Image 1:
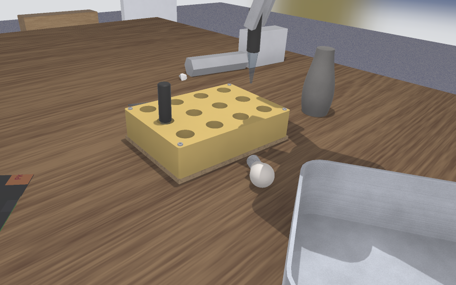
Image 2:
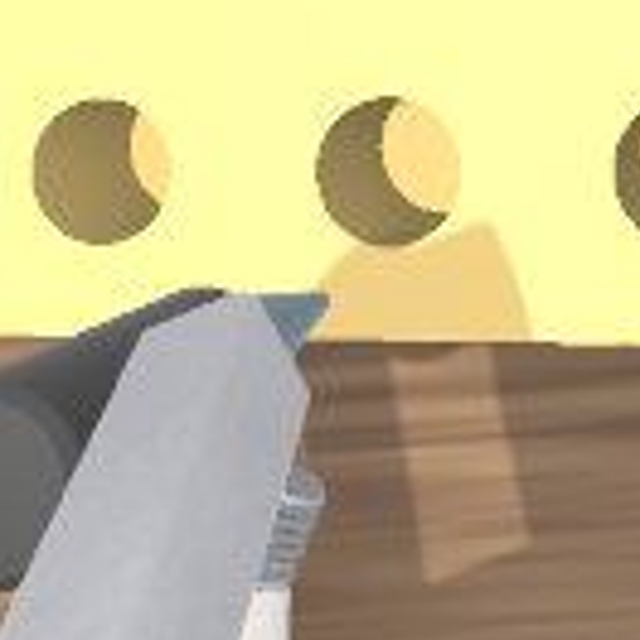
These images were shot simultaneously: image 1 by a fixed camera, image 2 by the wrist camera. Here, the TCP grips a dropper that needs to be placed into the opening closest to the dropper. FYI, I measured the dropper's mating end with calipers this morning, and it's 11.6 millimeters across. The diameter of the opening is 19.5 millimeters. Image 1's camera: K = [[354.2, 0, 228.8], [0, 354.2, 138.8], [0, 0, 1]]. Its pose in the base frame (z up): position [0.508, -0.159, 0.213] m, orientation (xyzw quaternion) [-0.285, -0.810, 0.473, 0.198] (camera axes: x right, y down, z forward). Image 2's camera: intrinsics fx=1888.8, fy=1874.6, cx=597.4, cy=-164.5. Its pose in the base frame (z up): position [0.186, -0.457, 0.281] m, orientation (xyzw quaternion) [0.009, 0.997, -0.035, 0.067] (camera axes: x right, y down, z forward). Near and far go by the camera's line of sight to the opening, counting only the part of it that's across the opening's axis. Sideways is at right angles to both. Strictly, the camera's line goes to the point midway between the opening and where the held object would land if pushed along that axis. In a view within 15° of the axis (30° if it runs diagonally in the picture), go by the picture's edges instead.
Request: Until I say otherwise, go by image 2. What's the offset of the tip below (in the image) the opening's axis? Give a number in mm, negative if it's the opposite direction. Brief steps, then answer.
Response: Tip at (319, 301), opening at (388, 171)
Gap along the axis ≈ 42.7 mm
Pushed straight in, it lands at (412, 243)
Its miss has a component of 74.8 px toward the bottom of the picture
Scale that way ≈ 7.78 px/mm
Offset = 74.8 / 7.78 = 9.6 mm
So: 9.6
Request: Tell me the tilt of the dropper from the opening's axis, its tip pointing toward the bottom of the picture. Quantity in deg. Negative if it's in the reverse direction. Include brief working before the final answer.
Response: Tip at (319, 301)
50 mm back along its center line: (141, 400)
If it were straight, that would be at (144, 411)
The difference has a component of 10.8 px toward the top of the picture
At about 12.56 px/mm, that's 10.8 / 12.56 = 0.9 mm
Its tail end leans asin(0.9 / 50) = 1° that way, so its tip points toward the bottom of the picture
So: 1
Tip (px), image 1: (250, 83)
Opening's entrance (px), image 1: (240, 116)
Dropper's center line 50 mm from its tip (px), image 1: (254, 36)
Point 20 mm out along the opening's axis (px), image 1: (241, 100)
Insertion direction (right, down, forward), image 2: [0.14, 0.07, 0.99]
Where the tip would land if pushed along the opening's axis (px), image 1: (248, 118)
